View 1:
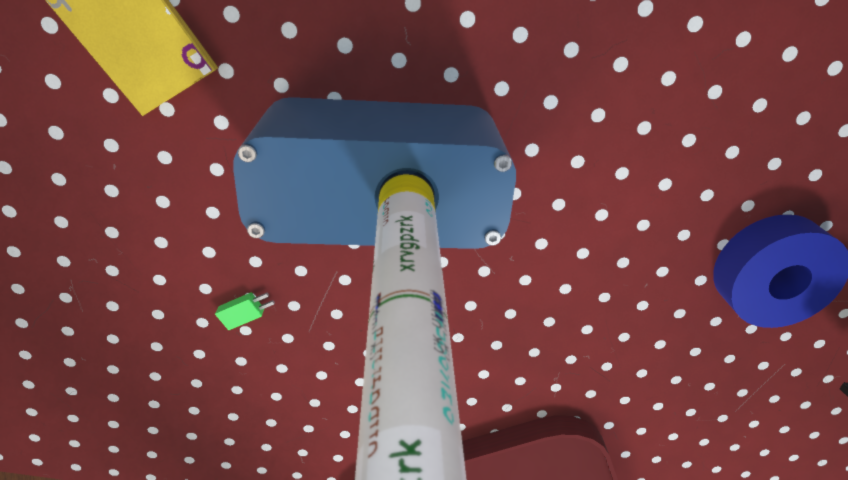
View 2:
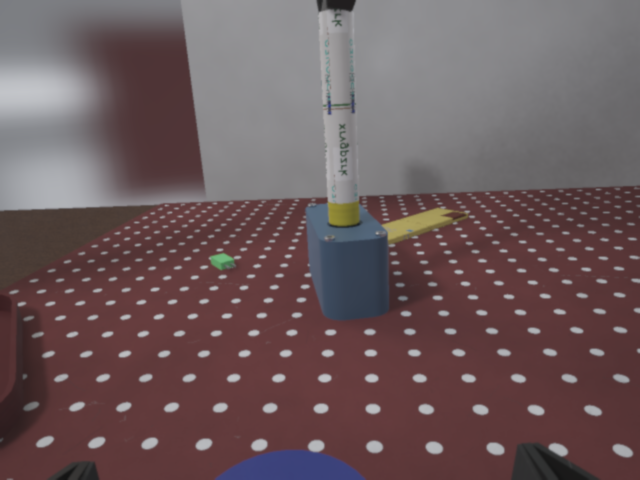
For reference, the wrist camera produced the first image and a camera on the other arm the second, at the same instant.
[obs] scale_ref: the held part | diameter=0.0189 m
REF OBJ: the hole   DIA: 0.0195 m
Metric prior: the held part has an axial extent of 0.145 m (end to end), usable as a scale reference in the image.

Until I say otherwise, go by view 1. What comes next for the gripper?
It's lined up and straight, so slide it straight in.
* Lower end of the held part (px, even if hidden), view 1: [406, 198]
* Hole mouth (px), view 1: [406, 197]
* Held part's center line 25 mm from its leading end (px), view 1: [406, 234]
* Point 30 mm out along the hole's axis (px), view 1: [407, 241]
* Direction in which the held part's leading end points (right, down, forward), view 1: [-0.03, -0.50, 0.86]
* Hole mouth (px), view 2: [344, 223]
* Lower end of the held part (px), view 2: [344, 222]
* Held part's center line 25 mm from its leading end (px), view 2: [342, 182]
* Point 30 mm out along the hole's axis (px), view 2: [342, 174]
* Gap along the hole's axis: 0.2 mm
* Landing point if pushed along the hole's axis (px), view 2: [344, 223]
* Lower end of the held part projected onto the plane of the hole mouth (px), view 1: [406, 198]
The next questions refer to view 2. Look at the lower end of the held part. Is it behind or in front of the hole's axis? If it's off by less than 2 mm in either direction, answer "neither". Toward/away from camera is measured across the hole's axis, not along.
neither
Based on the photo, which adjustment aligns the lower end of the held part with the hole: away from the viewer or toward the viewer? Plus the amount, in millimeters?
Toward, 0.1 mm
